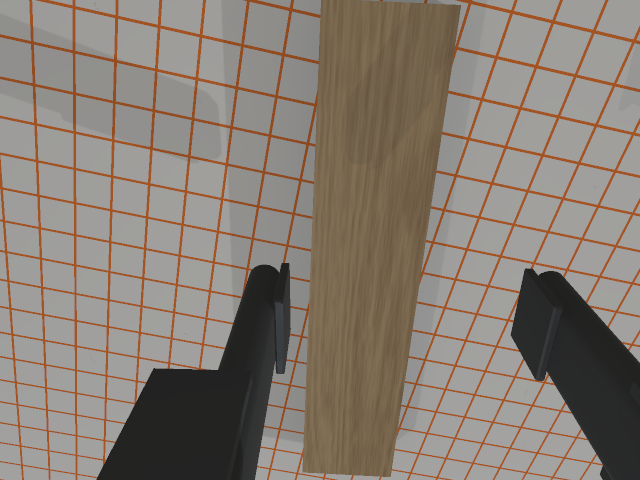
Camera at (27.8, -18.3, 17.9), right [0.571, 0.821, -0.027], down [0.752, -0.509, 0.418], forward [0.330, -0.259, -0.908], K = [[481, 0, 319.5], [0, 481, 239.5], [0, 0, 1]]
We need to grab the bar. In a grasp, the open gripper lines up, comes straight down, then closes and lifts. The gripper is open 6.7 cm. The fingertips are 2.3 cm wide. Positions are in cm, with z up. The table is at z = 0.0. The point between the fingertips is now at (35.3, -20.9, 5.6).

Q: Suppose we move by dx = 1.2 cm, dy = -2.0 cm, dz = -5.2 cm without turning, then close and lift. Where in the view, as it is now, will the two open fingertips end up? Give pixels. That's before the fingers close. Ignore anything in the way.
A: (278, 276) and (440, 279)

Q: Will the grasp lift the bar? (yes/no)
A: yes
